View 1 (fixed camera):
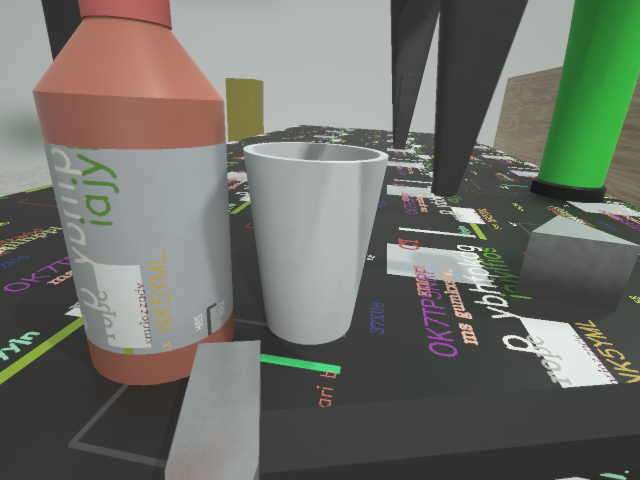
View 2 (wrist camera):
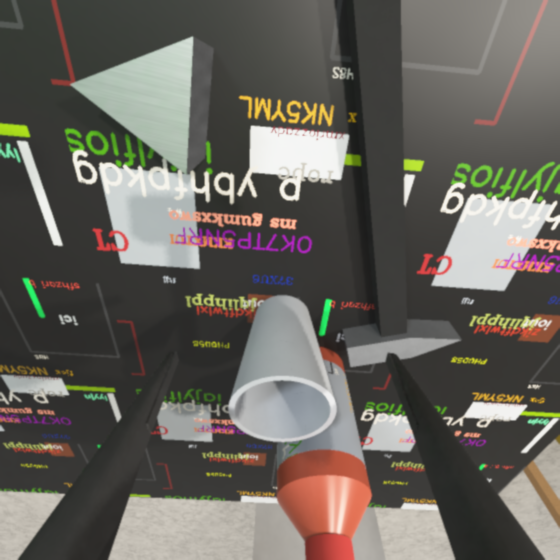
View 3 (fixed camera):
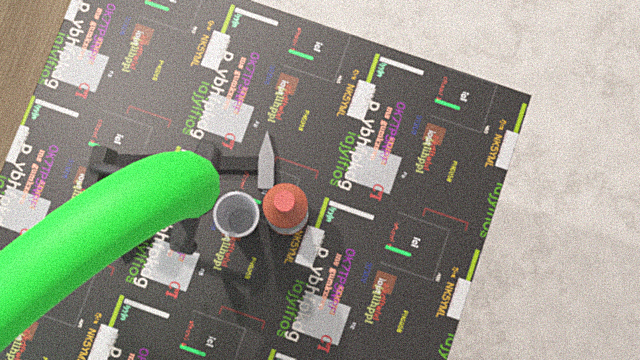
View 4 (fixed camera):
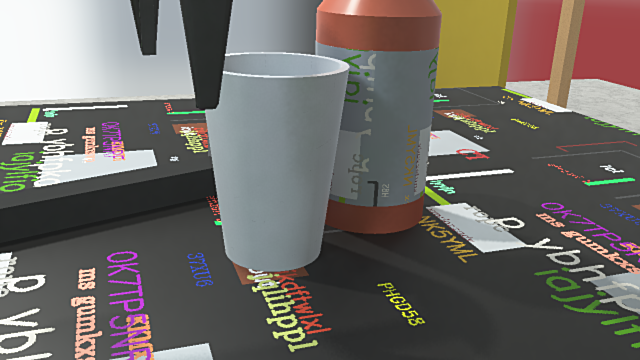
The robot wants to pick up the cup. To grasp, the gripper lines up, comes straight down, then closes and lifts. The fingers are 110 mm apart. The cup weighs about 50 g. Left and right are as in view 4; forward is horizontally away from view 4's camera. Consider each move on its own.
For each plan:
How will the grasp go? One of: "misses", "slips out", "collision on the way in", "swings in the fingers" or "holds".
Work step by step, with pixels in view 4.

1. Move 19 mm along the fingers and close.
Open fingertips: [152, 94] and [207, 162]
Their height above the table: 66 mm
Way in: clear.
Between the pads: nothing. They close 8 mm to the side of it.
Answer: misses

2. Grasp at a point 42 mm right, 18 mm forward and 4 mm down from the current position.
Open fingertips: [241, 61] and [332, 111]
Their height above the table: 80 mm
Way in: clear.
The fingers overlap it by 8 mm from their tips.
Width at the pads: 64 mm
Once gripped, the pads press on it head-on.
Weight: about 50 g
Center of mass: [273, 164], 2 mm horizontally from the middle of where it's gripped
The pads can hold that.
Answer: holds
